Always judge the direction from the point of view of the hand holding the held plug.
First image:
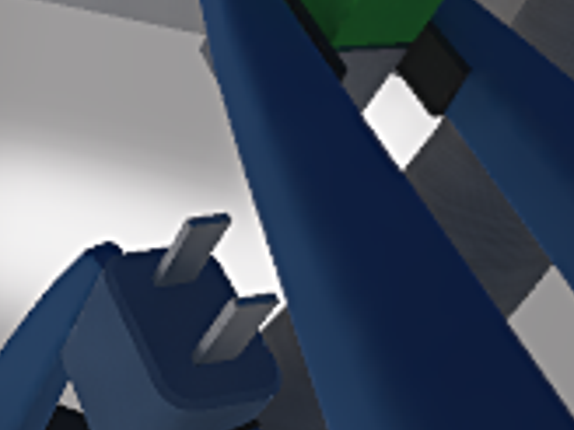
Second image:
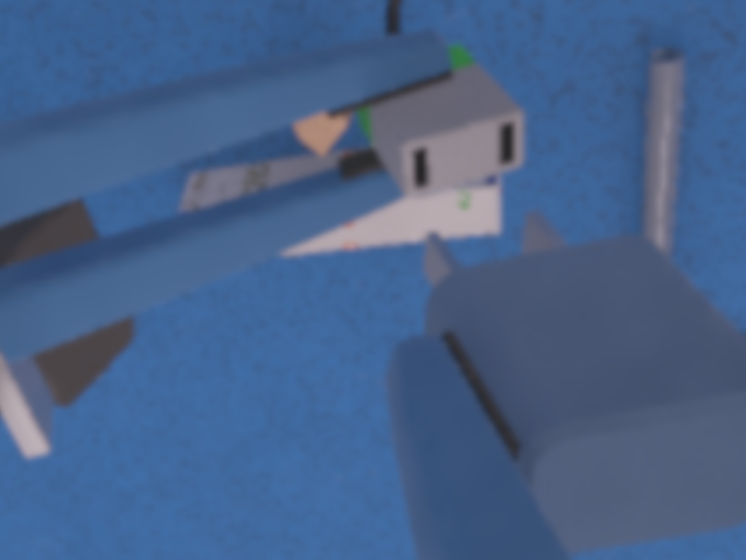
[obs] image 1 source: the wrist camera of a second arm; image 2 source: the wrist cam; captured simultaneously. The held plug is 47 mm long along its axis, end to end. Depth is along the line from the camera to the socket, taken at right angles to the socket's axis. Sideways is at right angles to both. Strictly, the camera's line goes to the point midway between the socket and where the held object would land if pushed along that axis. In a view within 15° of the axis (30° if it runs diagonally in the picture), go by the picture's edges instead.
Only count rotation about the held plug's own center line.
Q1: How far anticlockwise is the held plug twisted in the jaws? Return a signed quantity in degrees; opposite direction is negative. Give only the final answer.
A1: 12.7
